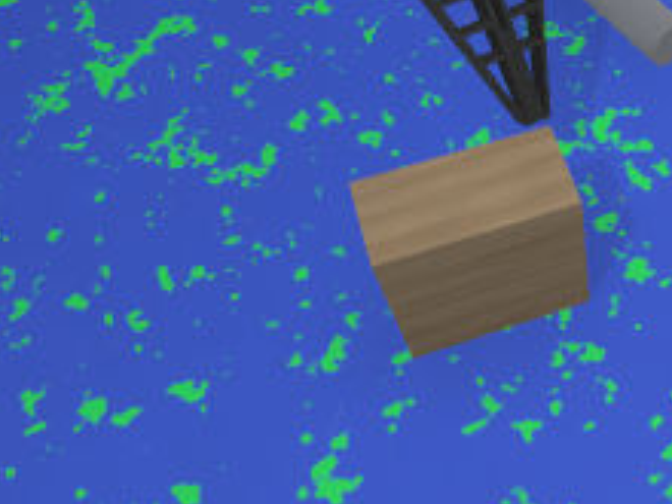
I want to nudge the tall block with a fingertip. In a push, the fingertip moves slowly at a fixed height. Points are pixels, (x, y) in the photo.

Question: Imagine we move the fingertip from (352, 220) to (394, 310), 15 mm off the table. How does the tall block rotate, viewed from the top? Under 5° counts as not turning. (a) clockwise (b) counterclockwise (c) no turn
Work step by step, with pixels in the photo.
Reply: In the photo, it goes mostly down.
The center of mass is at (478, 246). Projected to the push's height, it's at (485, 271).
The push's line passes left of the center of mass.
Pushing down, left of the center of mass, turns it counterclockwise.
Answer: b
